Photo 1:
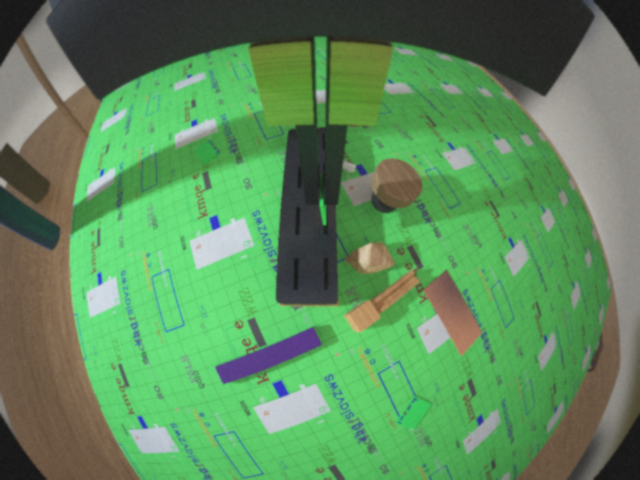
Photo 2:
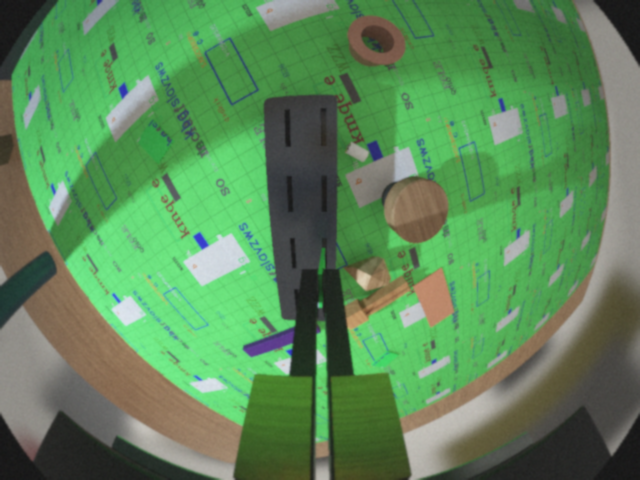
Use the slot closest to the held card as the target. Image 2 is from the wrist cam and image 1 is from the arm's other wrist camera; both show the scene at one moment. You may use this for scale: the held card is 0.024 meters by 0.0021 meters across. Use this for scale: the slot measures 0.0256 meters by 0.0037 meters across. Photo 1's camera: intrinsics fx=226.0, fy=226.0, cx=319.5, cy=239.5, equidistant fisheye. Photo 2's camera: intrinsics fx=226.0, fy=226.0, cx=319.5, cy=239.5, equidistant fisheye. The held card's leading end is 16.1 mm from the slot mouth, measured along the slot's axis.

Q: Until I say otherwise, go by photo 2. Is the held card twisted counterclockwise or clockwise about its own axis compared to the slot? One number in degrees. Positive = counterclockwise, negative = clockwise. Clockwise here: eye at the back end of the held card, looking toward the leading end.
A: 0

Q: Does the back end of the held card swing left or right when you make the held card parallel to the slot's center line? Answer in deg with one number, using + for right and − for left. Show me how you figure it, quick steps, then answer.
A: Leading end at [323, 263]
30 mm back along its center line: [320, 289]
If it were straight, that would be at [322, 289]
The difference has a component of 2.2 px left
At about 1.76 px/mm, that's 2.2 / 1.76 = 1.2 mm
Its back end leans asin(1.2 / 30) = 2° that way, so its leading end points right
Answer: 2

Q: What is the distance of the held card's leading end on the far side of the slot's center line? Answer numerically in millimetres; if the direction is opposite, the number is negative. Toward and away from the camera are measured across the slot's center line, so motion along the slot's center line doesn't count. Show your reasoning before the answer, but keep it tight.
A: Photo 2: leading end at [323, 263], slot at [324, 253]
Photo 1: leading end at [324, 210], slot at [325, 220]
Let g be the gap along the axis, d the offset away from photo 2's camera, and s the offset to the right in photo 2
s ≈ -0.4 mm
In photo 2 it looks 6.7 mm out along the axis: 0.45 g + 0.89 d = 6.7
In photo 1 it looks 7.3 mm out along the axis: 0.41 g - 0.91 d - 0.06 s = 7.3
Solving: g = 16.2 mm, d = -0.7 mm
Answer: -0.7

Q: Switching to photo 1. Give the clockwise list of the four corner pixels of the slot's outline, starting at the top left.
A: [323, 206], [327, 206], [328, 234], [323, 234]

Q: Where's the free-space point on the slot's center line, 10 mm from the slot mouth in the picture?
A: [325, 214]

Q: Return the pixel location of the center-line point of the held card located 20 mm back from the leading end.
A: [322, 197]

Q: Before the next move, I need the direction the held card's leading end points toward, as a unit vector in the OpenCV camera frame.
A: [0.09, 0.33, 0.94]

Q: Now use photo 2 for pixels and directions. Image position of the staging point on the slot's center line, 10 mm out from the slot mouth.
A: [324, 260]

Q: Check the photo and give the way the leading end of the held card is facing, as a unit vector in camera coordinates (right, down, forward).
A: [0.07, -0.40, 0.91]

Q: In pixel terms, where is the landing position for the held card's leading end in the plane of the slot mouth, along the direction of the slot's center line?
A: [323, 253]

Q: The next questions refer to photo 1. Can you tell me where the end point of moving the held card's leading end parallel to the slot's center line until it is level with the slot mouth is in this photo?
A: [325, 219]

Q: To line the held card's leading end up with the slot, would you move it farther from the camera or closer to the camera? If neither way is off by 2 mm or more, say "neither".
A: neither
